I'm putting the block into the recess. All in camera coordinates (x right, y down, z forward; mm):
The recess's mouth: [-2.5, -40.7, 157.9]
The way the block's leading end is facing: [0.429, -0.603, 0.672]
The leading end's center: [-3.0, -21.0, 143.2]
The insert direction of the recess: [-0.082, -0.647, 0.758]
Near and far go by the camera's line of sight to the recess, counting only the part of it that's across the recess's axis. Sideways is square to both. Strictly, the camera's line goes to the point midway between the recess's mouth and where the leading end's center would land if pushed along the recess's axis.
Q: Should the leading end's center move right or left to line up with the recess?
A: right

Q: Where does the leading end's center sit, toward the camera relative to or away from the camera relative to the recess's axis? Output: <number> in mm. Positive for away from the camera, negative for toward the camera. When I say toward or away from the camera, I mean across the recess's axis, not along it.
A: 5

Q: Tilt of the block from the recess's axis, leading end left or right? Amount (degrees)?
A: right, 30°
